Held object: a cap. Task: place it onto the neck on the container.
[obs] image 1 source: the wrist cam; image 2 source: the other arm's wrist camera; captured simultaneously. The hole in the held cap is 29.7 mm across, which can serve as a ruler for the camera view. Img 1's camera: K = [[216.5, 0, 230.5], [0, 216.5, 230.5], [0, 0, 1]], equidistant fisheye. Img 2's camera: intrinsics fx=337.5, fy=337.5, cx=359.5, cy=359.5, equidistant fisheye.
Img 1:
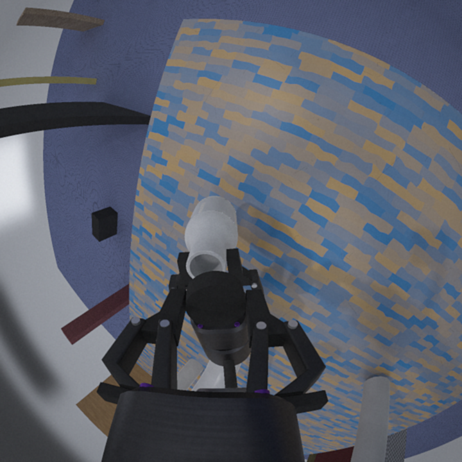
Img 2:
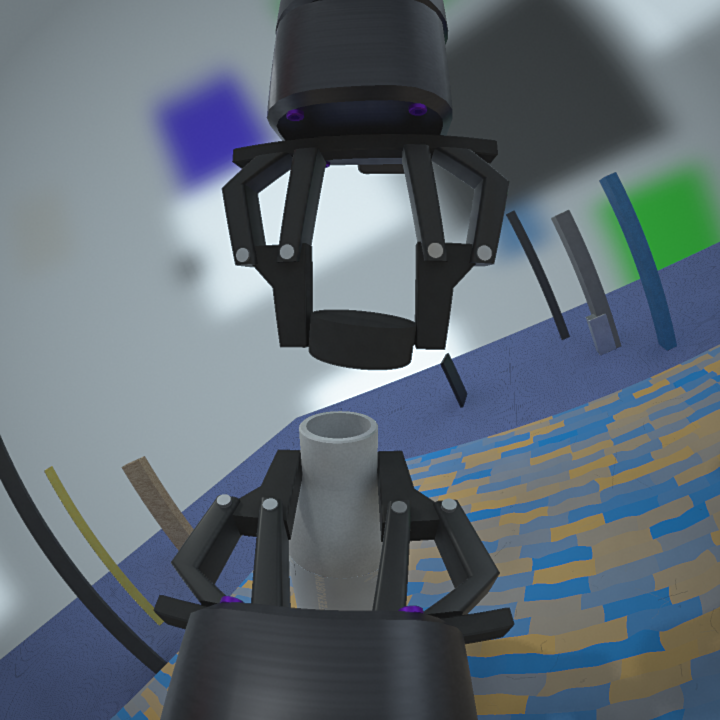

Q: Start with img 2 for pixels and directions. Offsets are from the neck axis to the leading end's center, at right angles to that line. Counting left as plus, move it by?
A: 7.6 mm
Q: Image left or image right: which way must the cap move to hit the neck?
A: Image left
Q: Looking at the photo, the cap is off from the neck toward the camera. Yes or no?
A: Yes
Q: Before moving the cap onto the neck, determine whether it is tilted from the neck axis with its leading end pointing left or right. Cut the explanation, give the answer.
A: Left
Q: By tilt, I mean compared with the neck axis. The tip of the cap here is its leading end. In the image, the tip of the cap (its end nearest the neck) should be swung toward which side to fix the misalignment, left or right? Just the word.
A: right
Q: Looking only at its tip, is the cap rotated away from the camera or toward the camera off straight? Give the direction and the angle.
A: Away from the camera, 4°
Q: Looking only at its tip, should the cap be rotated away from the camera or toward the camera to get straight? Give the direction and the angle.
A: Toward the camera, 4°
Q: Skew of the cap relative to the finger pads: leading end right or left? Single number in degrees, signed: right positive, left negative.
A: -6
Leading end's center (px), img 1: (215, 292)
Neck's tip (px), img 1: (205, 268)
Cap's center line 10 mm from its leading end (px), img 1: (216, 304)
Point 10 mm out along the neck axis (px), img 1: (204, 276)
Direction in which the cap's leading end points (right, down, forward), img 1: [-0.11, -0.45, 0.88]
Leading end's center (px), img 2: (360, 354)
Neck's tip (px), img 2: (338, 424)
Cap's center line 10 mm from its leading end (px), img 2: (363, 325)
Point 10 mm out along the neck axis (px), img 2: (338, 397)
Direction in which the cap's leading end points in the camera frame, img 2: [-0.10, 0.96, 0.26]
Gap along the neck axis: 25.4 mm
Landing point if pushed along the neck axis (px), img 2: (360, 426)
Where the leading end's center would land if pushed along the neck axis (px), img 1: (217, 269)
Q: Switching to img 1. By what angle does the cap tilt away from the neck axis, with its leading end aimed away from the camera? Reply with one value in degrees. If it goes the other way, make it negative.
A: -2
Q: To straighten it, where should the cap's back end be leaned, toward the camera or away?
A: It should be leaned toward the camera.
